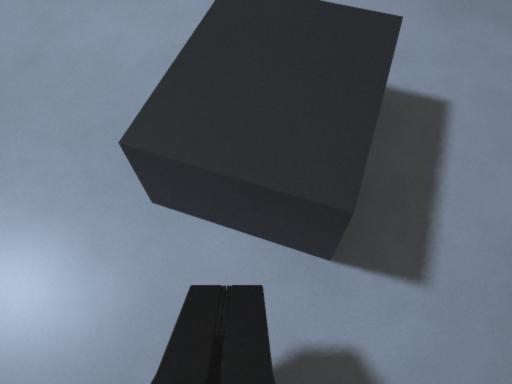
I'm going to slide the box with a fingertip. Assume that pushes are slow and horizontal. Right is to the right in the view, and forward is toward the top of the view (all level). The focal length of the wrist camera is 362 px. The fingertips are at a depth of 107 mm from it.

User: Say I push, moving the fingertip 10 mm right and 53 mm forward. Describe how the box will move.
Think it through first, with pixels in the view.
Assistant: The push goes from (228, 317) to (261, 167).
In the view, it goes mostly up.
The center of mass is at (275, 111). Projected to the push's height, it's at (275, 93).
The push's line passes through the center of mass.
Pushing up, through the center of mass, slides it with almost no turn.
Answer: It slides along with almost no turn.
